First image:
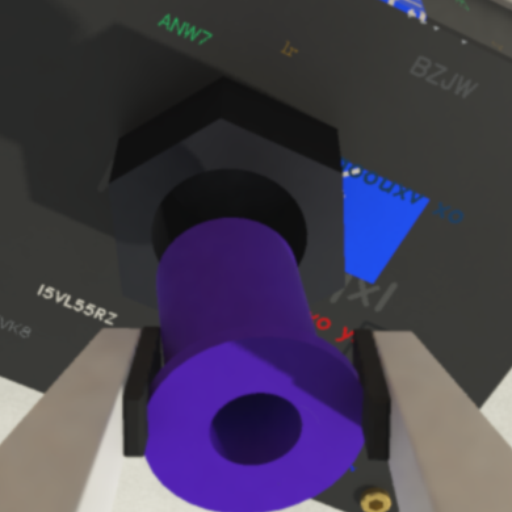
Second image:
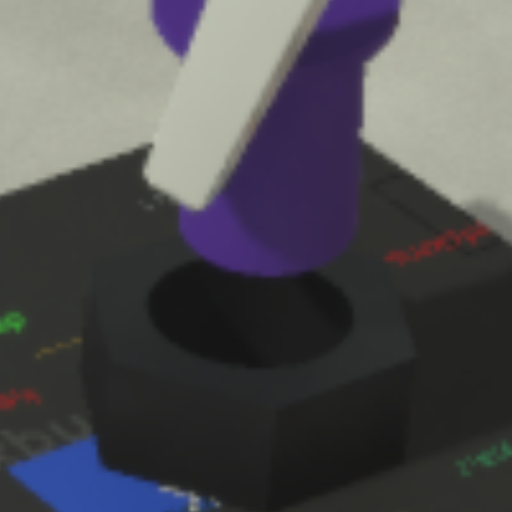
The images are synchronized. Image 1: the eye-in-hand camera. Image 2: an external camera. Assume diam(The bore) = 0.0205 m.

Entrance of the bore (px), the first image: [229, 236]
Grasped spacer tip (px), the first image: [226, 278]
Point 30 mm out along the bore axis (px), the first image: [222, 383]
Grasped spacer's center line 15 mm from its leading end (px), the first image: [241, 353]
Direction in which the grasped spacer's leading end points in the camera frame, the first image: [-0.10, -0.47, 0.88]
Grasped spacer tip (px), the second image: [267, 219]
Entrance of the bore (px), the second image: [250, 310]
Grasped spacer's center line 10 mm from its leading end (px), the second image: [270, 138]
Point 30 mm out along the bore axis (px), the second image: [276, 48]
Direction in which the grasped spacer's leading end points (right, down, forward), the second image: [0.05, 0.75, 0.66]
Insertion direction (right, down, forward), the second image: [-0.01, 0.82, 0.57]
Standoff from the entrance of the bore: 0.0109 m
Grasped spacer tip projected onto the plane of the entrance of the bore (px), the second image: [258, 312]
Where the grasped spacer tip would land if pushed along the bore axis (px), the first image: [228, 231]
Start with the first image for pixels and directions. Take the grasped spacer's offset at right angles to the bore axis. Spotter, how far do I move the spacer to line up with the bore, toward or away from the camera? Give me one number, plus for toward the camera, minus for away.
-0.9 mm
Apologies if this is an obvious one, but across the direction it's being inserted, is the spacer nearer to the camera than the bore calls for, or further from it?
nearer
